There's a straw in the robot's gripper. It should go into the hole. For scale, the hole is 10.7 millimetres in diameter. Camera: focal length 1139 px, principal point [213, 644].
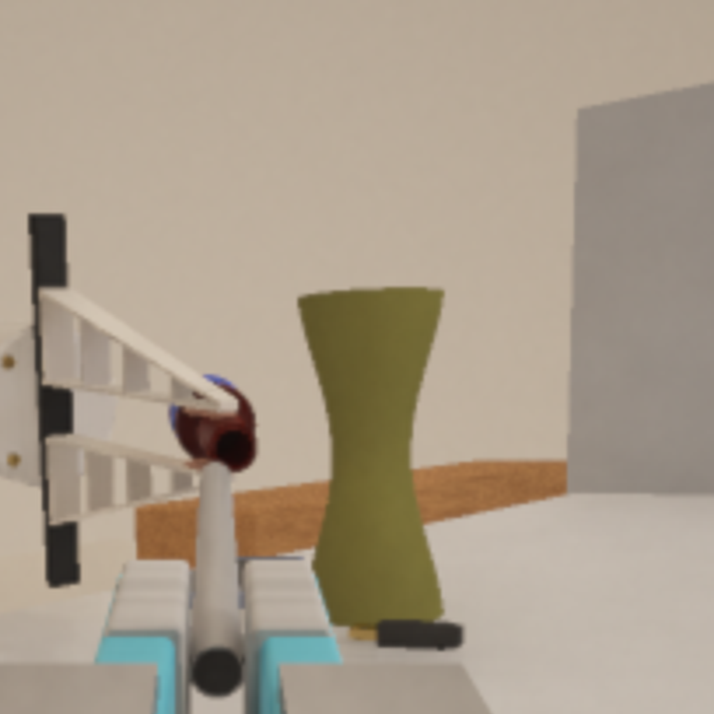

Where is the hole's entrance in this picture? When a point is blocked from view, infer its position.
[233, 448]
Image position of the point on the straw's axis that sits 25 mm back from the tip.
[215, 496]
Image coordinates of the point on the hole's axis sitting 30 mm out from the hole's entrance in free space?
[247, 467]
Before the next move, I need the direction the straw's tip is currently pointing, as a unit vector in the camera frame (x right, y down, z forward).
[0.00, -0.33, 0.95]
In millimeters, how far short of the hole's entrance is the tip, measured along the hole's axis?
Hard to tell when looking along the axis: roughly 17 to 52 mm. A look from the side would settle it.
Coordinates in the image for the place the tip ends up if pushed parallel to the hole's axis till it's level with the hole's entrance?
[206, 461]
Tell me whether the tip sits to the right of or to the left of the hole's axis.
left
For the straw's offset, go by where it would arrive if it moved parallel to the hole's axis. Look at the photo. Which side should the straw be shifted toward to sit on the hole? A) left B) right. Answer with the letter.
B
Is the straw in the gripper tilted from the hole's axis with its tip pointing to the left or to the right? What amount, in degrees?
6.2 degrees right
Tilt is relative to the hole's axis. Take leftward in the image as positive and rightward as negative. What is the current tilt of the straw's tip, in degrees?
-6.2°
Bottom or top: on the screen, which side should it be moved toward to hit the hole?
top
